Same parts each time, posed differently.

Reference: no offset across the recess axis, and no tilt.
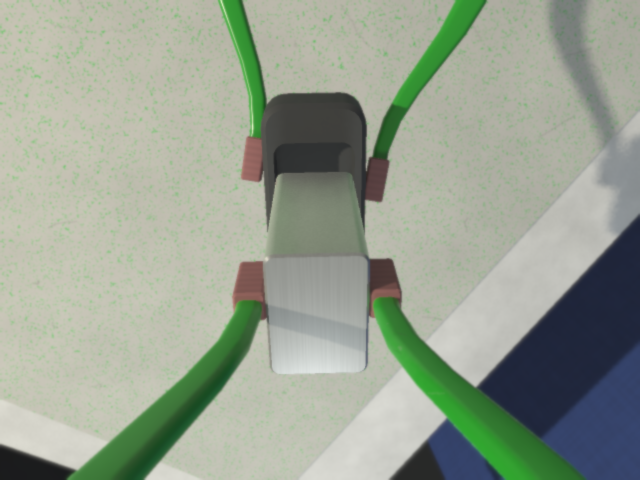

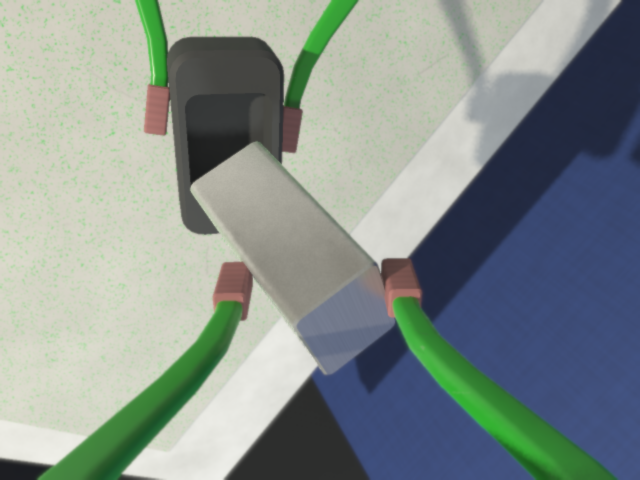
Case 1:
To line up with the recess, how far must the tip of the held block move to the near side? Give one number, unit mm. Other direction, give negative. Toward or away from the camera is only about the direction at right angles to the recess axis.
2.8

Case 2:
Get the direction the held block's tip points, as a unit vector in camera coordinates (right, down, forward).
[-0.55, -0.60, 0.58]

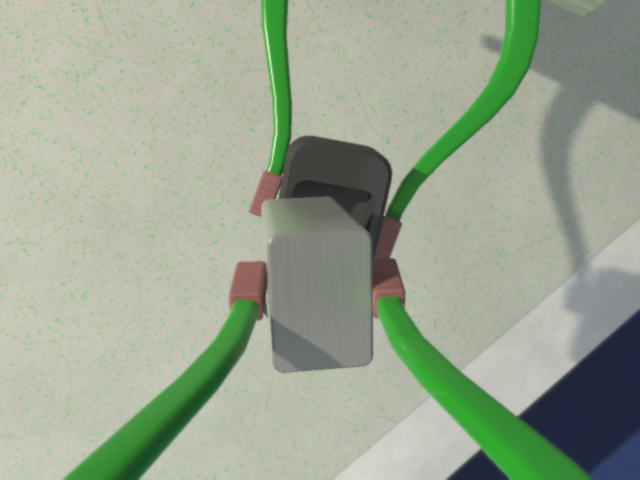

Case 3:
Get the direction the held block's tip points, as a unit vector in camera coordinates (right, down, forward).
[-0.12, -0.21, 0.97]

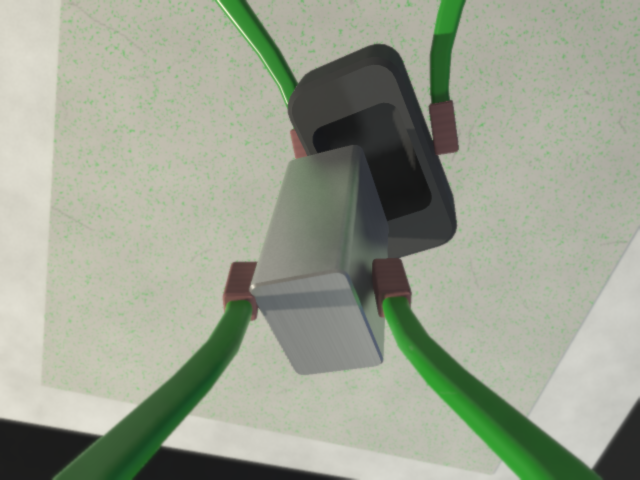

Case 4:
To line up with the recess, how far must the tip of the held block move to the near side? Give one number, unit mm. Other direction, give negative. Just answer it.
7.7

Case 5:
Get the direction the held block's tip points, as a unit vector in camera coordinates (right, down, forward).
[0.12, -0.63, 0.77]
